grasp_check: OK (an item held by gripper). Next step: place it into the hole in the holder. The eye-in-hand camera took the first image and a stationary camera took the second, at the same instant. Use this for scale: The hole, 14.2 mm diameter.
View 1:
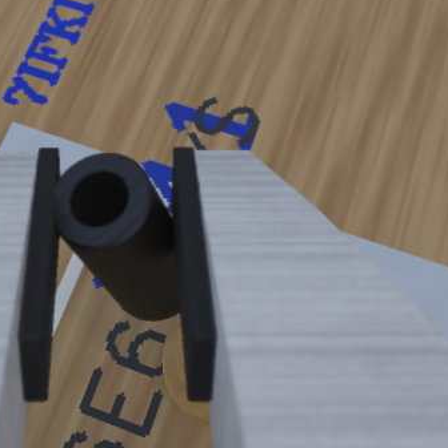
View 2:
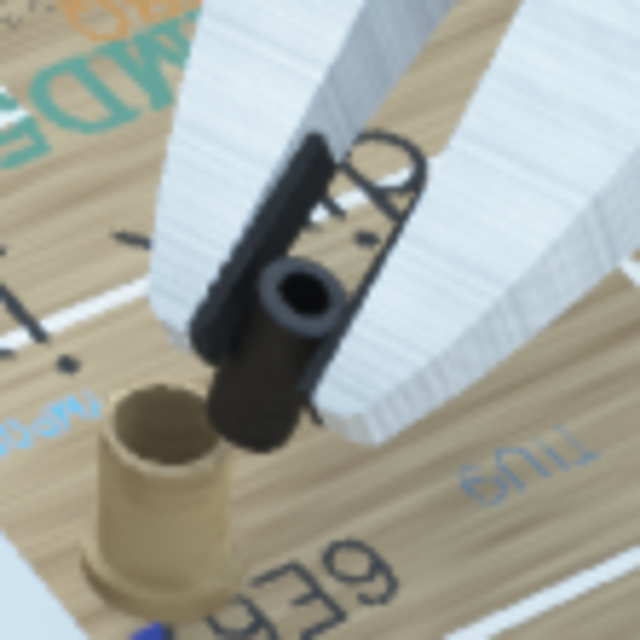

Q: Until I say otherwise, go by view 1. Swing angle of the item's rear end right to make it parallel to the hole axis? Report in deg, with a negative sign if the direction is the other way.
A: 16
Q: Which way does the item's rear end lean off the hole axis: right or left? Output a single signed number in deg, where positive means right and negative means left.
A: -16
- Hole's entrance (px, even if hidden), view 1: [246, 315]
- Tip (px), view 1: [155, 278]
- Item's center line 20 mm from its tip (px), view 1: [111, 216]
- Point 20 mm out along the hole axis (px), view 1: [265, 260]
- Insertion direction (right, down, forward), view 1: [0.02, 0.50, 0.87]
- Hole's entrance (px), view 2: [167, 424]
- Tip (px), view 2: [249, 413]
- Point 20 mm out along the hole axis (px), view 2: [171, 307]
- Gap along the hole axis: 11.0 mm
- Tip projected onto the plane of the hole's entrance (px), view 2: [246, 477]
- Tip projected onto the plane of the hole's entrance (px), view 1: [152, 306]
